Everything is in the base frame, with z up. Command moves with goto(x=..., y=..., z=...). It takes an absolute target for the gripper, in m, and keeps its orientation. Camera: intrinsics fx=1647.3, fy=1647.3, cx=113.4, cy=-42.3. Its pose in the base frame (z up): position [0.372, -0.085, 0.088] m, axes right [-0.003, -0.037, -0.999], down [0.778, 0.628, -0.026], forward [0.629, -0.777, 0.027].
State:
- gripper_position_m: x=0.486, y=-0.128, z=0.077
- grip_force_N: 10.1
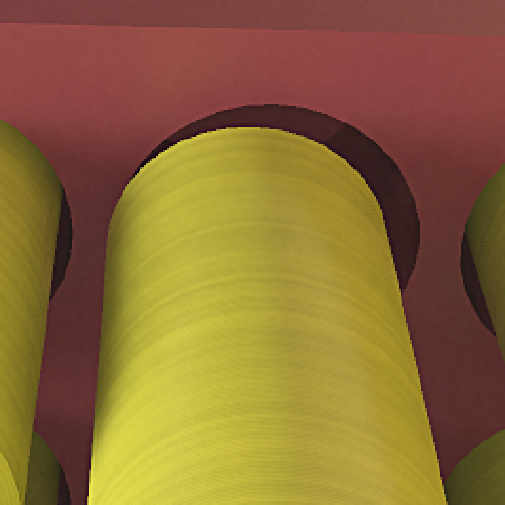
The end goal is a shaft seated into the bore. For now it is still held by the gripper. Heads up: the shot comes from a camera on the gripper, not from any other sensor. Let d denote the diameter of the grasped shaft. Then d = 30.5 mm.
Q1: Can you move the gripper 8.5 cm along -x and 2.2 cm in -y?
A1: goto(x=0.401, y=-0.150, z=0.077)
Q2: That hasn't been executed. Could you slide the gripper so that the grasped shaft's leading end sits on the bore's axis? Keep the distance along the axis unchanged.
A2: goto(x=0.488, y=-0.127, z=0.074)
